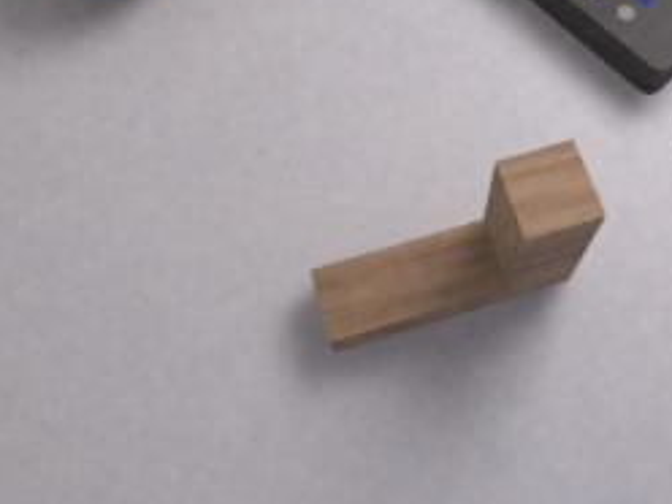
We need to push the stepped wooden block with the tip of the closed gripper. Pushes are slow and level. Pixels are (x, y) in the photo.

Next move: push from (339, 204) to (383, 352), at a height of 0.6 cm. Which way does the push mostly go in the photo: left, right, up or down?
down

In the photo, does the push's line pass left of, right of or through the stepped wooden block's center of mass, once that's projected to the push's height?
Left of it

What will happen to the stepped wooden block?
It slides, and turns counterclockwise by about 40° (seen from above).
